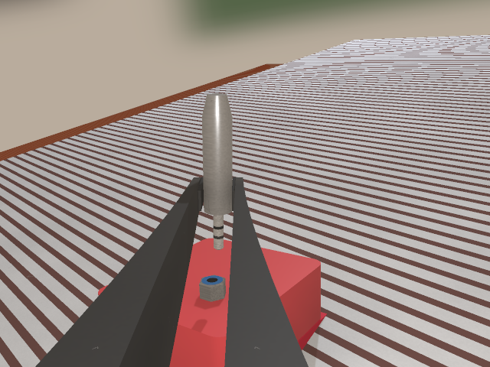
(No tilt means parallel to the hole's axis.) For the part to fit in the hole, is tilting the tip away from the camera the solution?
No

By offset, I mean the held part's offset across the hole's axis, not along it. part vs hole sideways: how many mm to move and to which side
2.8 mm, left

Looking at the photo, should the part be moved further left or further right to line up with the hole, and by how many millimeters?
Further left, 2.8 mm

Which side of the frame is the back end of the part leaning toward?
Right

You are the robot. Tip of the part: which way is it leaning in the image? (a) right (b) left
b
